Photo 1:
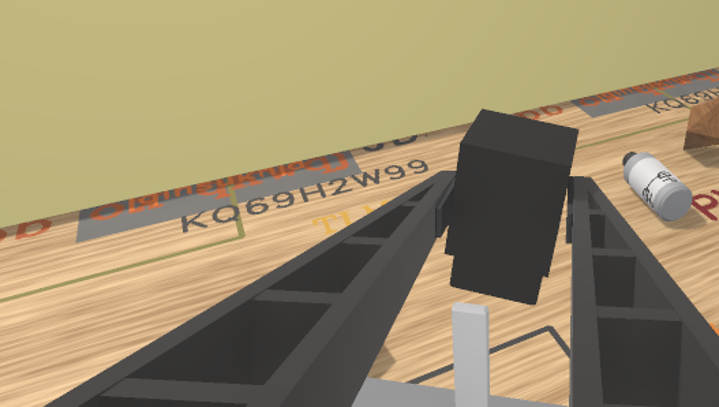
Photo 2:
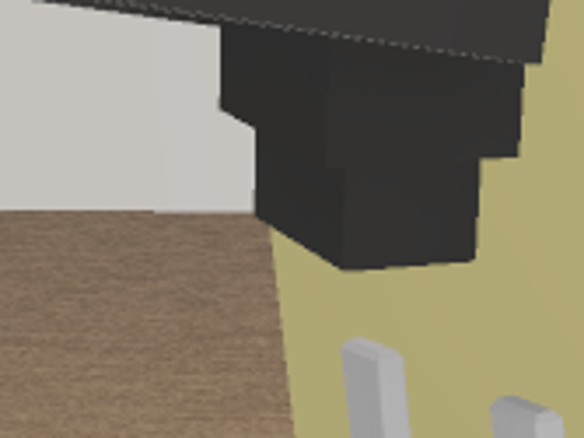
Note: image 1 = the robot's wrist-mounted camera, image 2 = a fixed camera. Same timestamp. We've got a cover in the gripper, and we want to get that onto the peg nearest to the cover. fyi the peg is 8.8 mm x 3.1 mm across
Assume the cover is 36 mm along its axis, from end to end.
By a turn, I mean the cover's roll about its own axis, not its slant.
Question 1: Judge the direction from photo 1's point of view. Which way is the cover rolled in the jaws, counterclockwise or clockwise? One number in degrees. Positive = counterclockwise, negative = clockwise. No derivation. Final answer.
-4.9
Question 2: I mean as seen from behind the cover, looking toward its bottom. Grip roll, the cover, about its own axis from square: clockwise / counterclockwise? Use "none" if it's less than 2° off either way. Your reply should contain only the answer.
Clockwise
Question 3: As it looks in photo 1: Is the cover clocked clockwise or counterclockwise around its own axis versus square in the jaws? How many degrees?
Clockwise, 4.9°
